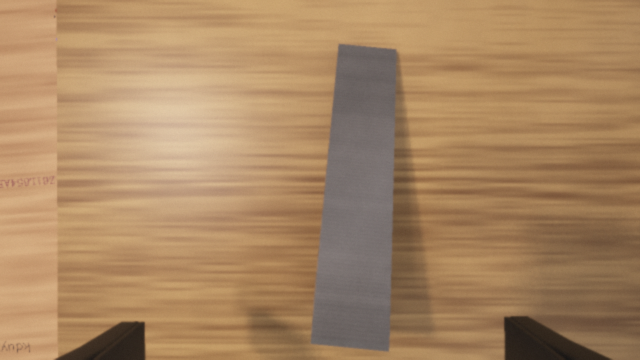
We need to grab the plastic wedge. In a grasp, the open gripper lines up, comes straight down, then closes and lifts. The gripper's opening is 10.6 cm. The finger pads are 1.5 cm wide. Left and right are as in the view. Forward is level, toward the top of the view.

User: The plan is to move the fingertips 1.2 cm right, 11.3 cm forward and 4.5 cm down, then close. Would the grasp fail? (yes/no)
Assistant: yes

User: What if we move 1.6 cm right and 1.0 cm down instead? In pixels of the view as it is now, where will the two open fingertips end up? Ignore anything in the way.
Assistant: (208, 332) and (538, 328)

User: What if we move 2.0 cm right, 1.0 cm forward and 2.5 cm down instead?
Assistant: (232, 287) and (524, 283)

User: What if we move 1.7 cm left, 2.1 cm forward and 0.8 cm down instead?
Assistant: (104, 269) and (438, 264)
